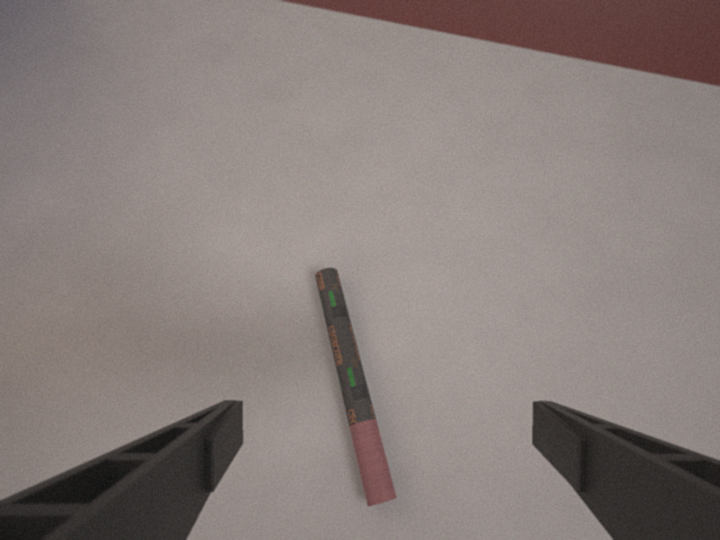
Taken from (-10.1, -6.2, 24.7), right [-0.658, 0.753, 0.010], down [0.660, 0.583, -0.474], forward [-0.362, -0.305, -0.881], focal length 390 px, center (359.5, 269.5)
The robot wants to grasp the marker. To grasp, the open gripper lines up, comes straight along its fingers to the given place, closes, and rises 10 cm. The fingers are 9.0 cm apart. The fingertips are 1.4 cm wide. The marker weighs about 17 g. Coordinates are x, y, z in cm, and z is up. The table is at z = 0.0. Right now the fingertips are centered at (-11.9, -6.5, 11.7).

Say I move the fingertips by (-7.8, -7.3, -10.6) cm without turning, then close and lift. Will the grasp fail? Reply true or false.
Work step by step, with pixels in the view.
Open fingertips: (300, 275) and (432, 276)
Their height above the table: 1.1 cm
Way in: clear.
The fingers overlap it by 1.0 cm from their tips.
Width at the pads: 1.5 cm
Once gripped, the pads press on it head-on.
Weight: about 17 g
Center of mass: (350, 372)
The pads can hold that.
Answer: false

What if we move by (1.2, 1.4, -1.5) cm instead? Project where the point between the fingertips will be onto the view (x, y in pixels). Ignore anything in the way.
(393, 488)

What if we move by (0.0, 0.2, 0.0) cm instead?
(392, 425)

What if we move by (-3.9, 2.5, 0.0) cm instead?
(522, 379)
